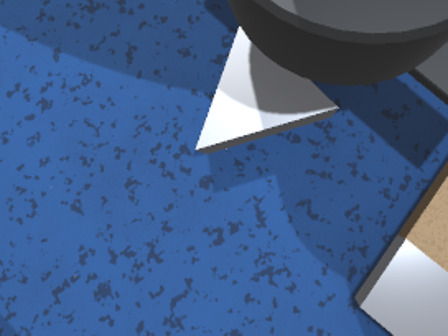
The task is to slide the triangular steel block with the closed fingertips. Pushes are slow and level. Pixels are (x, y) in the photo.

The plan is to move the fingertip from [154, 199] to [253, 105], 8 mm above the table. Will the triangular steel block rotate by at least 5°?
No
